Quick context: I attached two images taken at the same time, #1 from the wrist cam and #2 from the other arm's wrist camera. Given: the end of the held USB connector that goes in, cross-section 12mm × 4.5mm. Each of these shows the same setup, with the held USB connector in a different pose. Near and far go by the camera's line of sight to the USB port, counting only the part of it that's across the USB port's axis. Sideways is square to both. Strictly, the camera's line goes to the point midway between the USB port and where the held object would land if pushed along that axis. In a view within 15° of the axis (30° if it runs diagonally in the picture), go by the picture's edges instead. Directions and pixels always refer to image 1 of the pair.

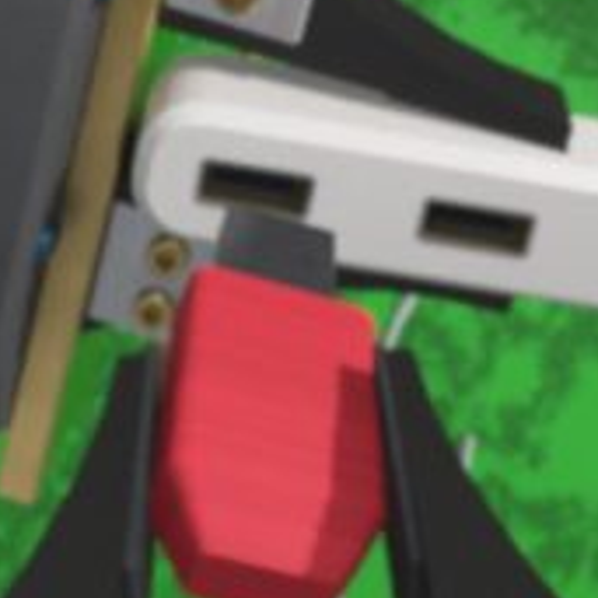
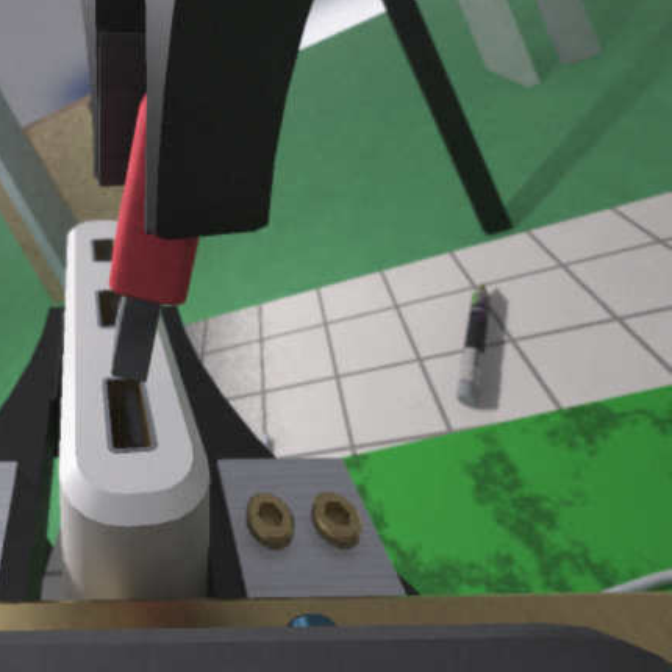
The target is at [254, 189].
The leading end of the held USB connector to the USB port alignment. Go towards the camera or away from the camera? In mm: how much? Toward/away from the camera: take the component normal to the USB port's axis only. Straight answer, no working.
Towards, 1.1 mm

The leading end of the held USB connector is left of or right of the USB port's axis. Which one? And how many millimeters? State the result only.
Right, 2.4 mm
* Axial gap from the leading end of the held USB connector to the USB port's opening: 6.6 mm

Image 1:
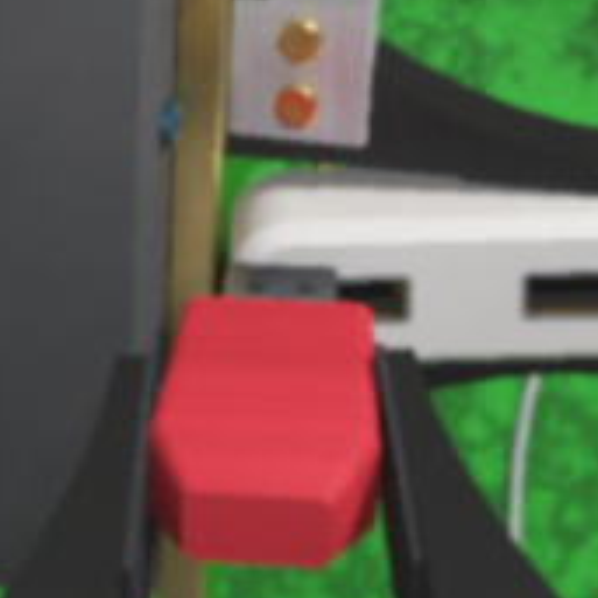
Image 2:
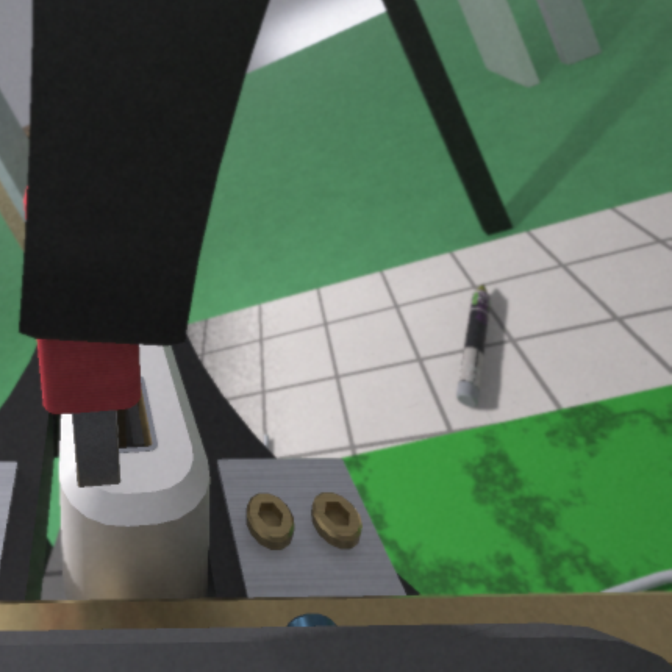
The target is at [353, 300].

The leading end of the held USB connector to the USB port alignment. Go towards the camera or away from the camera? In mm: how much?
Away, 5.1 mm

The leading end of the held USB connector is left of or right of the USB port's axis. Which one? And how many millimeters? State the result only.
Left, 7.5 mm
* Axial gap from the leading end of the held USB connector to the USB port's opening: 3.4 mm

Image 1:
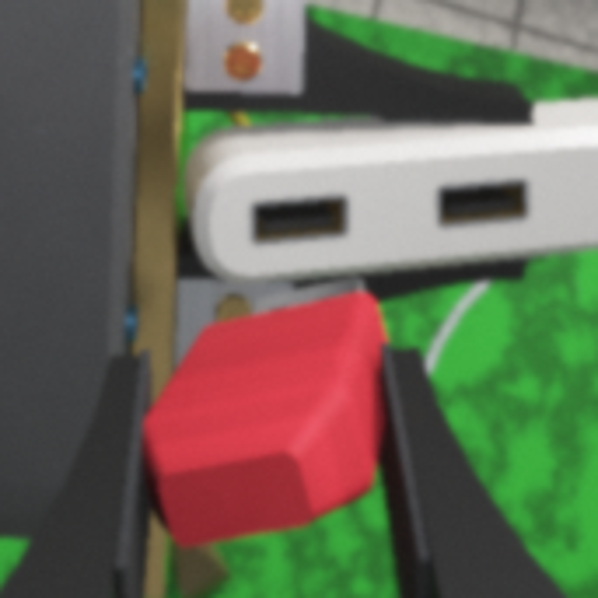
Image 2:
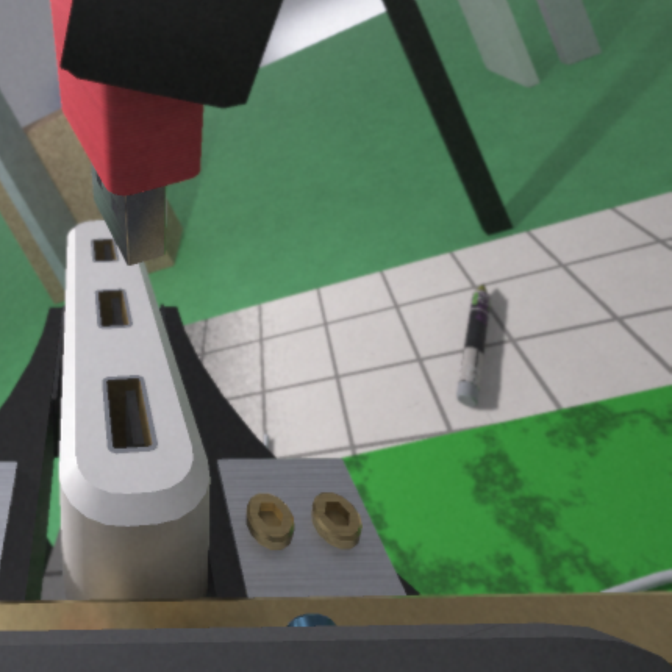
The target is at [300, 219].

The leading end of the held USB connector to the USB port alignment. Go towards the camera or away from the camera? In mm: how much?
Away, 1.9 mm

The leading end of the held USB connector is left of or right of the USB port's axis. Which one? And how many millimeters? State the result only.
Left, 3.5 mm
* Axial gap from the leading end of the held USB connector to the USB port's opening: 26.7 mm

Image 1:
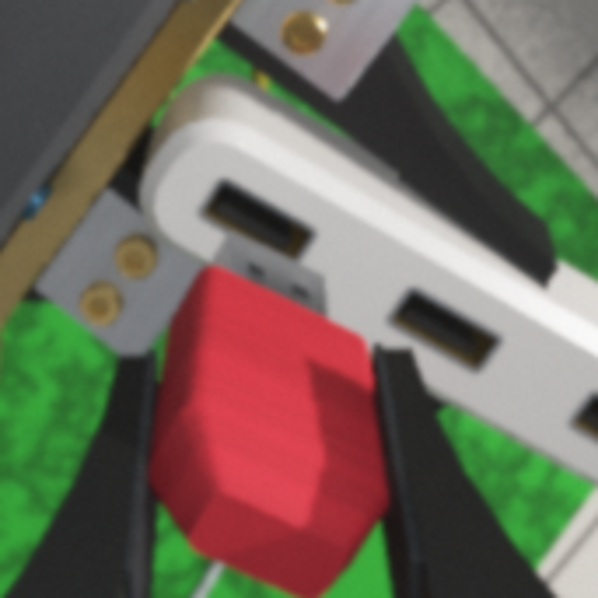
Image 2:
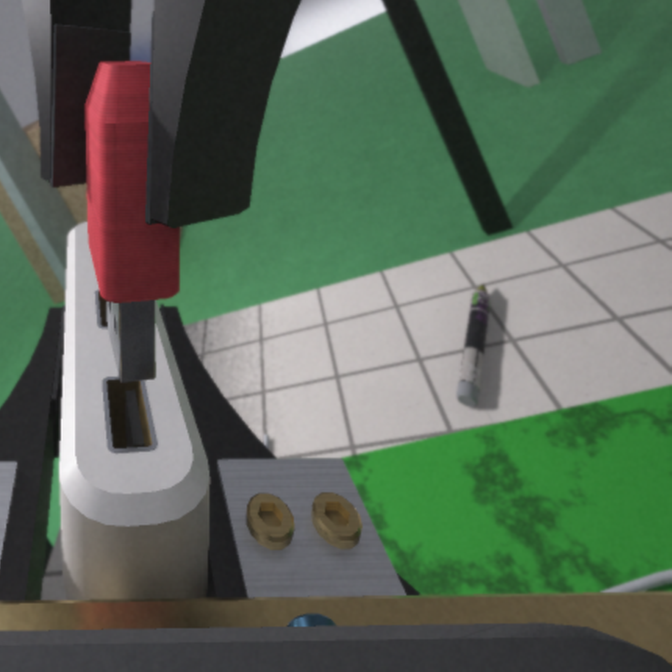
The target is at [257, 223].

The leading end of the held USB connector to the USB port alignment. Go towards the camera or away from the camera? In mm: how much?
Towards, 1.4 mm

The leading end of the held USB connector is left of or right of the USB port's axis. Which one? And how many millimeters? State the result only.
Right, 1.3 mm
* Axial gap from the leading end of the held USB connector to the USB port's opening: 7.0 mm

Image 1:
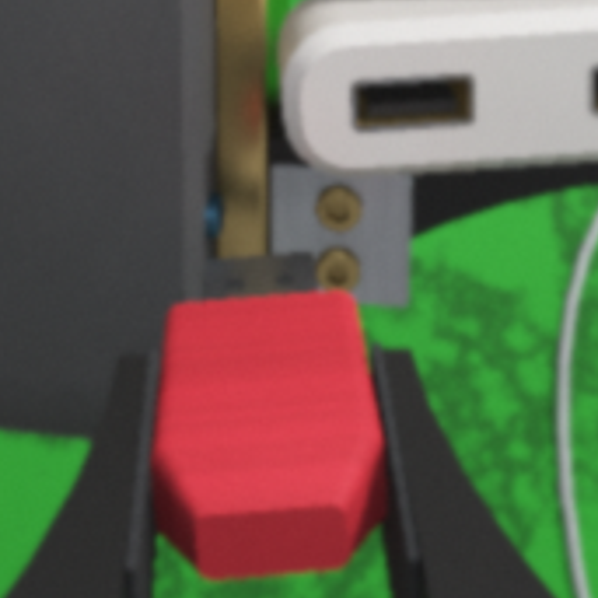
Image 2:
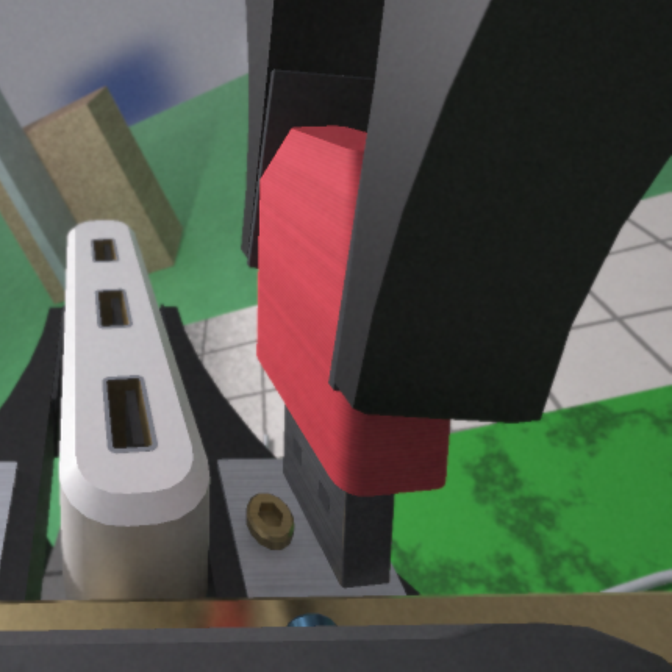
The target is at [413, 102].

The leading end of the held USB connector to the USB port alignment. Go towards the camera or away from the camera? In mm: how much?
Towards, 15.7 mm

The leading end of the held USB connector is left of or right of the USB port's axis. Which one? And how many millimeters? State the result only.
Left, 19.9 mm
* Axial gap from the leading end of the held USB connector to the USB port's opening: 0.8 mm
